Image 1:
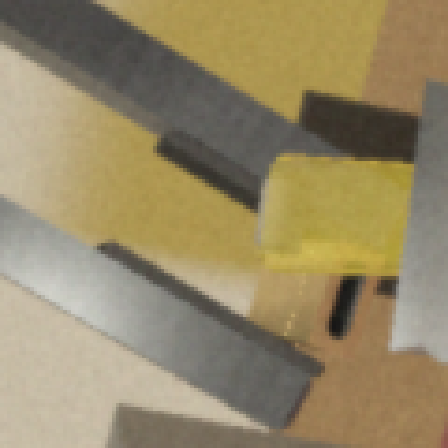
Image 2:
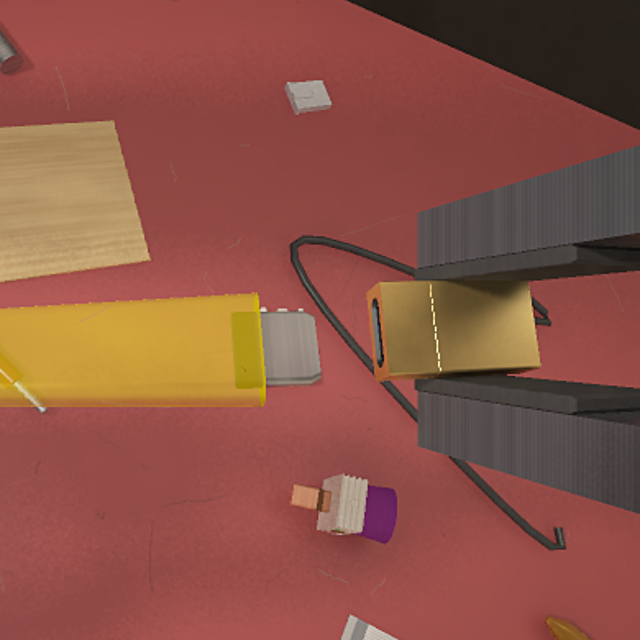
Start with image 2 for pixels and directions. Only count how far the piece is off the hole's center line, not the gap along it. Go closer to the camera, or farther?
Farther.

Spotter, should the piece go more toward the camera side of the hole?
No

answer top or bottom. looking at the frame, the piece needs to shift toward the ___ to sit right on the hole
top

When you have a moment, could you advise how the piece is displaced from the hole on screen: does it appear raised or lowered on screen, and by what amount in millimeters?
Lowered, 2 mm
